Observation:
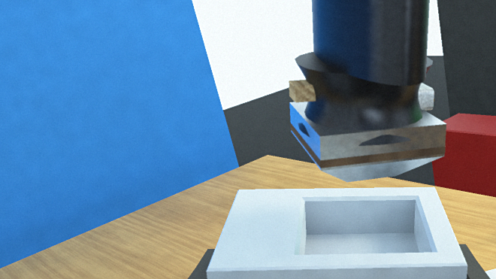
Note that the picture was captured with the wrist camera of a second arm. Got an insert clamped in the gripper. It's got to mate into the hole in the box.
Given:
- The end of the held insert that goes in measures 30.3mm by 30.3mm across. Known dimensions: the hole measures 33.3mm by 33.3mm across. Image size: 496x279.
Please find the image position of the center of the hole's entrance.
(363, 221)

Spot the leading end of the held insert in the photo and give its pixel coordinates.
(363, 170)

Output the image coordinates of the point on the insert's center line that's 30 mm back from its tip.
(363, 50)

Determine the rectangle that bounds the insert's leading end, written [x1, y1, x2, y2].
[332, 159, 395, 182]

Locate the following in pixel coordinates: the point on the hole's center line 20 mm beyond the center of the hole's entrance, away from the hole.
(363, 152)

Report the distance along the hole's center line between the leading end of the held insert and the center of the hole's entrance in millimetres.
15.9 mm

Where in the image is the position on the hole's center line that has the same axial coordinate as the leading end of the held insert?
(363, 167)

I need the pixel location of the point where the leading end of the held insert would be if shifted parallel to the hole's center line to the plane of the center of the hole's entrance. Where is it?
(363, 225)

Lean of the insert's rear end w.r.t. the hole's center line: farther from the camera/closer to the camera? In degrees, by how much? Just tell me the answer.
0 deg

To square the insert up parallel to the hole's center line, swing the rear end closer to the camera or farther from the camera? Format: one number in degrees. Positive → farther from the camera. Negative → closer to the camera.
0

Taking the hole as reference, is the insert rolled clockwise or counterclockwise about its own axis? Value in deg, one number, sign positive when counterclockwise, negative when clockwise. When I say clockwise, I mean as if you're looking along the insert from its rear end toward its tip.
16

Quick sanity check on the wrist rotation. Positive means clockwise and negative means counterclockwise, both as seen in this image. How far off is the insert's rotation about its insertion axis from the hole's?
-16°

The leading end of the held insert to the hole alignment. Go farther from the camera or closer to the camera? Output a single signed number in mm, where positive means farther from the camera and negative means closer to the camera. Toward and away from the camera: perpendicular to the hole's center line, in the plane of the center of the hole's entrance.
2.4

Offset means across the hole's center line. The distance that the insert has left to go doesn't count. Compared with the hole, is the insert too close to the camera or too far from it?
Too close
